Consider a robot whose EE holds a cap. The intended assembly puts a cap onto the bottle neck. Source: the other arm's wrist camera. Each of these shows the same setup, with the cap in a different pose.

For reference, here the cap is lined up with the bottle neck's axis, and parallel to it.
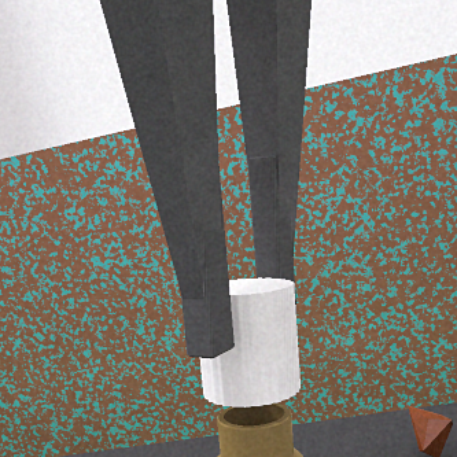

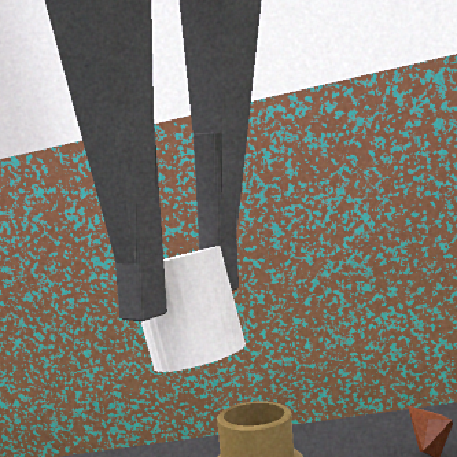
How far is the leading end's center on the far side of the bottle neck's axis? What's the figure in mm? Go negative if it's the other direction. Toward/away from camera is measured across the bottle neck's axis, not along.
7.7
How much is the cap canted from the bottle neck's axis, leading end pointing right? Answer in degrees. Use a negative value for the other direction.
10
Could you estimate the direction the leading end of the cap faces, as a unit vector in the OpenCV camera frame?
[0.25, 0.96, 0.13]

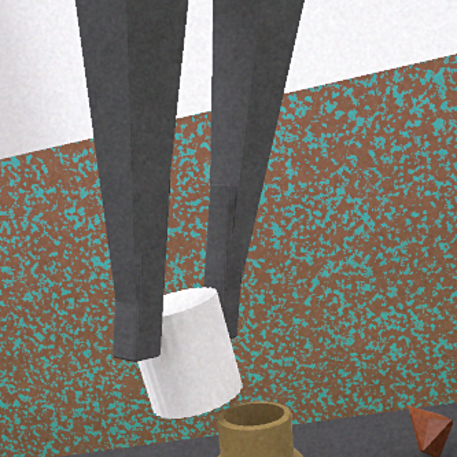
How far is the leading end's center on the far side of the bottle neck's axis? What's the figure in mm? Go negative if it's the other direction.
9.0
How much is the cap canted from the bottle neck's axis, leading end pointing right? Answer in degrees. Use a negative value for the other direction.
10
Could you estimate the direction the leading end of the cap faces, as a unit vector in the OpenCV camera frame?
[0.24, 0.94, 0.25]

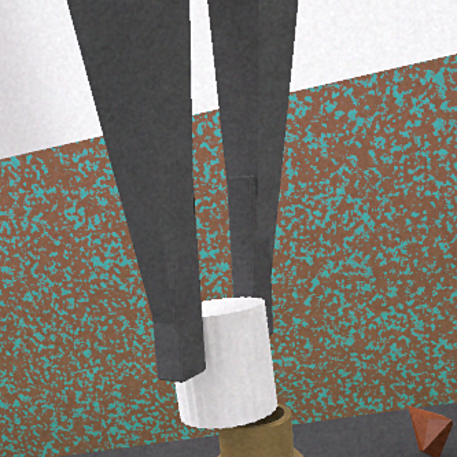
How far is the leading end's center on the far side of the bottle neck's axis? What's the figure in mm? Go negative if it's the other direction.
-1.2
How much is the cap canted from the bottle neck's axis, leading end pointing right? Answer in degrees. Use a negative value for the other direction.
3
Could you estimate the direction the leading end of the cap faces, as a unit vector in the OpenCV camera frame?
[0.13, 0.98, 0.16]

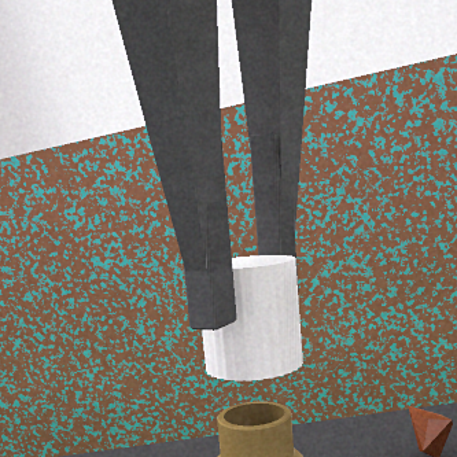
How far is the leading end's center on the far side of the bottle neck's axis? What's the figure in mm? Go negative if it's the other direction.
1.7
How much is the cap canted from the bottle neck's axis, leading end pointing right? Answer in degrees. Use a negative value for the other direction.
0
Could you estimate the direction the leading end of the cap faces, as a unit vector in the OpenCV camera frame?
[0.08, 0.98, 0.18]

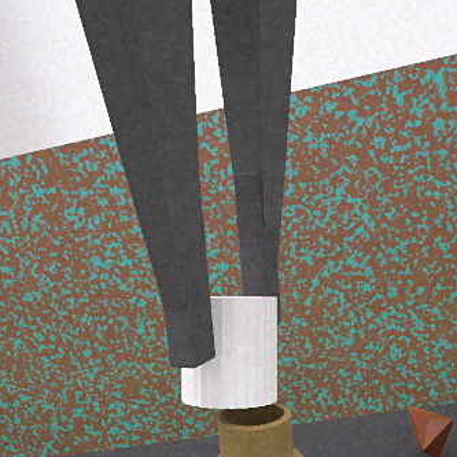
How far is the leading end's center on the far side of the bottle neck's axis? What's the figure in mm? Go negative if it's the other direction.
3.5
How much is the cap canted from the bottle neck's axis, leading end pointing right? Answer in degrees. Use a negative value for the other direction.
-5
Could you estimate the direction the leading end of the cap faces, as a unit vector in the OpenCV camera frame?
[0.00, 1.00, 0.03]

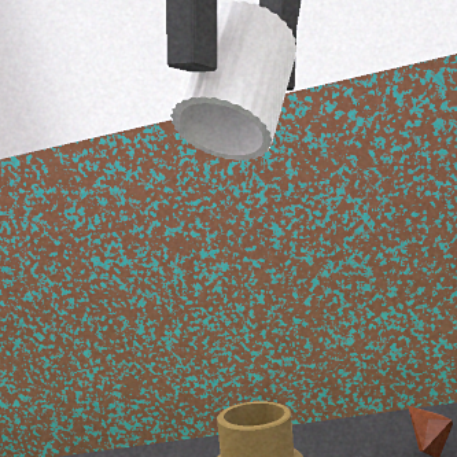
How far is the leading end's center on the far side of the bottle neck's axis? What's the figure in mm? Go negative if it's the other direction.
1.2
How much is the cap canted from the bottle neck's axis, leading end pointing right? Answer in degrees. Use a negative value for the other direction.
-19
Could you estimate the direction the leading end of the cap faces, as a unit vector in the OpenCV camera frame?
[-0.24, 0.93, -0.29]

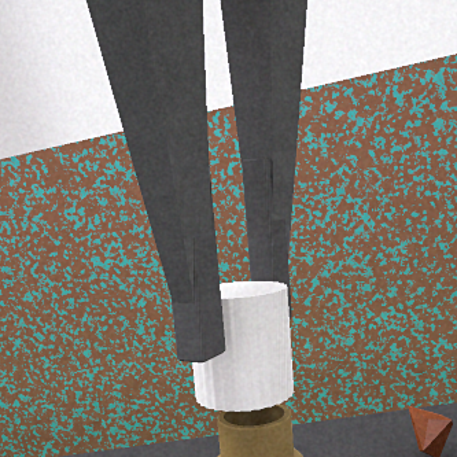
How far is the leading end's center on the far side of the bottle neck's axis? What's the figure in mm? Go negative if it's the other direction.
-1.2
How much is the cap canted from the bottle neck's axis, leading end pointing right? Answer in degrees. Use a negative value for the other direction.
0
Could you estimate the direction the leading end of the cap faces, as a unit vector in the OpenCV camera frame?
[0.07, 0.98, 0.19]
